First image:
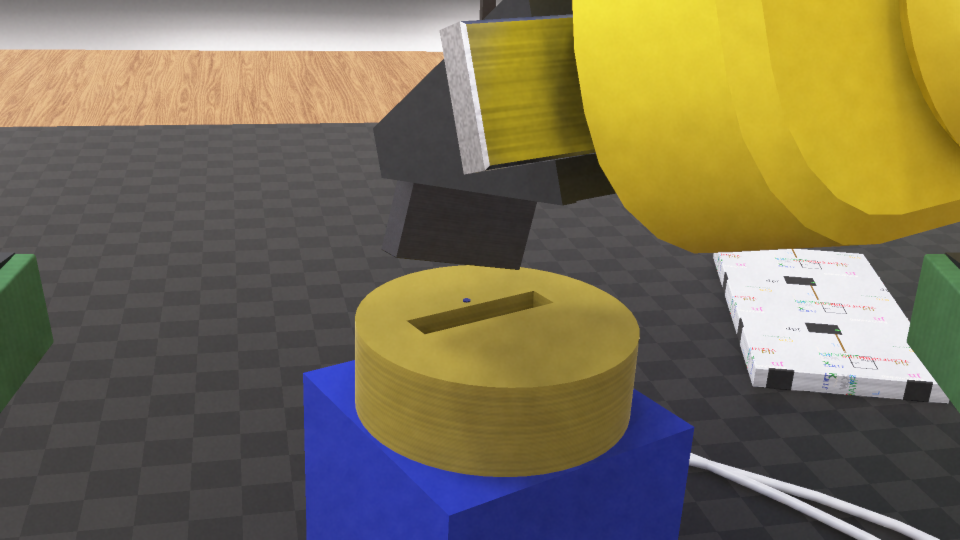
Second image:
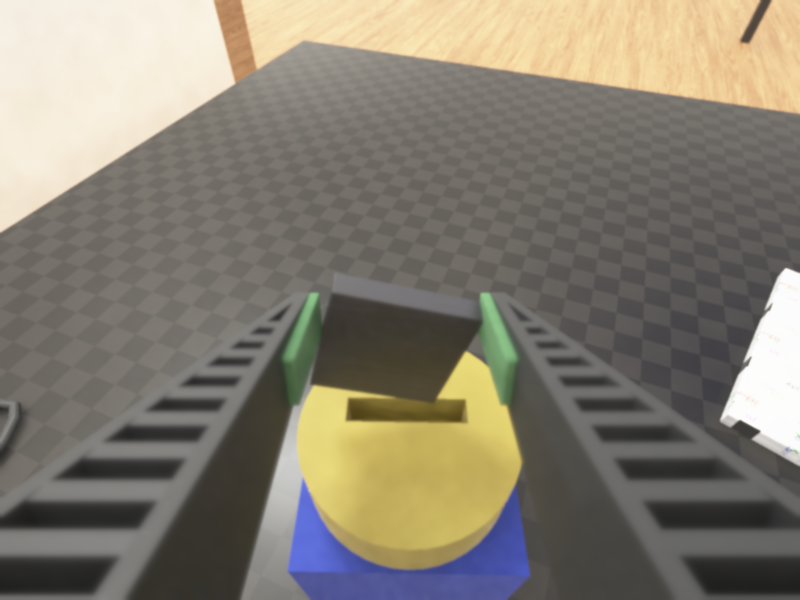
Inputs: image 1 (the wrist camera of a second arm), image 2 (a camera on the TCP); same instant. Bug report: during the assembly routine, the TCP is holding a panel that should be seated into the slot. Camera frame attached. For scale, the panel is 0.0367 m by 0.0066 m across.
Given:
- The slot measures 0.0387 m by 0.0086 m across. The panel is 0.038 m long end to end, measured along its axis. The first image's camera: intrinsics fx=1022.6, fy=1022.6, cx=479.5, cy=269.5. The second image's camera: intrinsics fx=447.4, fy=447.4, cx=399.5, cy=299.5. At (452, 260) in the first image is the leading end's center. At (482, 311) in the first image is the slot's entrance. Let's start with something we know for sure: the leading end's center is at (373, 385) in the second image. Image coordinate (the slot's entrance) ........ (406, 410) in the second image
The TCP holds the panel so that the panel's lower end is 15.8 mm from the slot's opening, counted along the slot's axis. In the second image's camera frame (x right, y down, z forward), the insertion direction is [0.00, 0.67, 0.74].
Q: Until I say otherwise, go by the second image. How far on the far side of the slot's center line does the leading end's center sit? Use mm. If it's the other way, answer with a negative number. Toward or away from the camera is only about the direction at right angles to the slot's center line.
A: -0.2
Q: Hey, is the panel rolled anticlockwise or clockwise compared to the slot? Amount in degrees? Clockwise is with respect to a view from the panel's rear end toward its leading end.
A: anticlockwise, 1°
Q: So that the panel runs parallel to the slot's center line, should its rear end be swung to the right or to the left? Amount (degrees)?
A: left, 16°
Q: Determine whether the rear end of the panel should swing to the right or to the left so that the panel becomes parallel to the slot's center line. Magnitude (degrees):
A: left, 16°
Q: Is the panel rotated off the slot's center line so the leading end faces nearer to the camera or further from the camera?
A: nearer
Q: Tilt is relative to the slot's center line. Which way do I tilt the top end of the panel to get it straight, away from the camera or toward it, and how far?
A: Toward the camera, 2 degrees
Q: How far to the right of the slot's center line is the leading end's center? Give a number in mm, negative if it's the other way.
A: -9.9
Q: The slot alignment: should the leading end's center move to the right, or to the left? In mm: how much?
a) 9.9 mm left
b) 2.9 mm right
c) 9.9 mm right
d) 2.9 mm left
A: c
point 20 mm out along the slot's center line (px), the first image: (486, 236)
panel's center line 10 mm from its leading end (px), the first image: (462, 220)
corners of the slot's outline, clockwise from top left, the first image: (406, 320), (533, 290), (553, 302), (424, 334)
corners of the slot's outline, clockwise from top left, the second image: (347, 397), (466, 399), (468, 423), (345, 421)
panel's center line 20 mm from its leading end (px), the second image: (391, 343)
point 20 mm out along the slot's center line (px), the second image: (407, 375)
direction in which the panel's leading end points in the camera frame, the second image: [-0.27, 0.68, 0.68]
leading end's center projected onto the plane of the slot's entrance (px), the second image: (375, 411)
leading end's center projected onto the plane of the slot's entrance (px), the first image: (450, 320)
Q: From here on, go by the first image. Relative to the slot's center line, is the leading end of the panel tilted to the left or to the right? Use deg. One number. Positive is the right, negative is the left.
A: -11
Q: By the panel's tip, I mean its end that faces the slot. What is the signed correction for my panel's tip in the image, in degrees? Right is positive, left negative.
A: 11°
